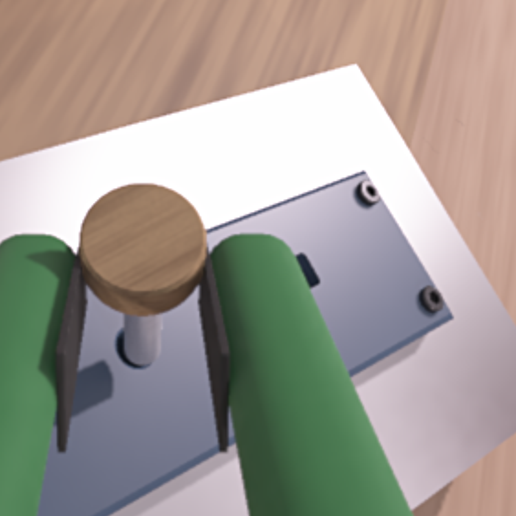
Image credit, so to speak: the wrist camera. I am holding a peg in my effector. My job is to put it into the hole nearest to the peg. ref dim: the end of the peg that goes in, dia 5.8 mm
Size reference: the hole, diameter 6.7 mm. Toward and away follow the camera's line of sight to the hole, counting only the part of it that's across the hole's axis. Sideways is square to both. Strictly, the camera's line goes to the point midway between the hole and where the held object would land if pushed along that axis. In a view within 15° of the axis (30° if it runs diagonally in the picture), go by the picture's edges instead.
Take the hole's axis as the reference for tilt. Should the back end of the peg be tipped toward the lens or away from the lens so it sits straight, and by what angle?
Away from the lens, 23°
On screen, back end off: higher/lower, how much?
Higher, 18°
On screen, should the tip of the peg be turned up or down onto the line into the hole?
up
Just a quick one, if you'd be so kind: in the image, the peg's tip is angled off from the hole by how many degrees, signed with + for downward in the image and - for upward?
+18°
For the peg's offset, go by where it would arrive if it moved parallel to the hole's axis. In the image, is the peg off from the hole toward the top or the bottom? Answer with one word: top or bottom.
bottom
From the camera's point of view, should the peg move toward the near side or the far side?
Toward the far side.
